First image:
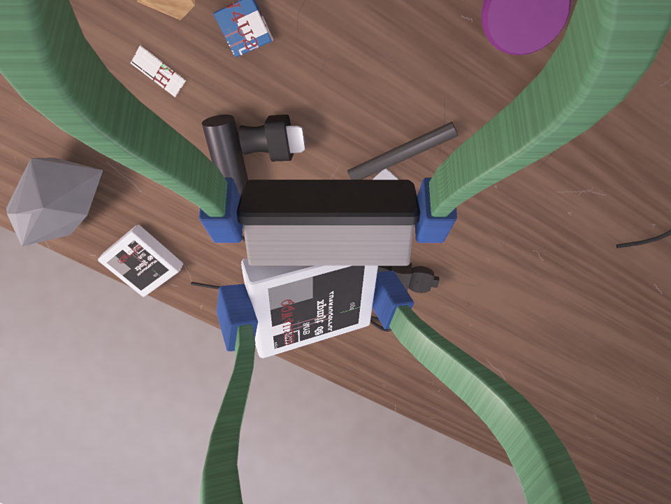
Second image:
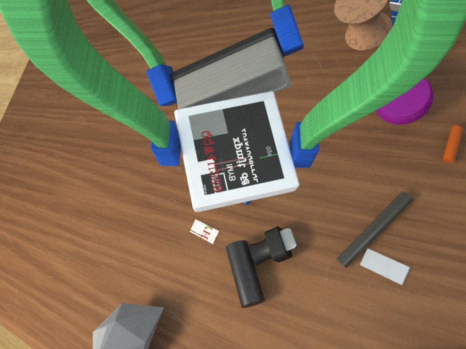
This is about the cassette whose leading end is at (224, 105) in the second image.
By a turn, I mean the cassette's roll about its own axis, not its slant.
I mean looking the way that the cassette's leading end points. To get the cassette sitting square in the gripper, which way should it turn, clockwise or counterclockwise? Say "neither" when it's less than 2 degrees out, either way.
neither
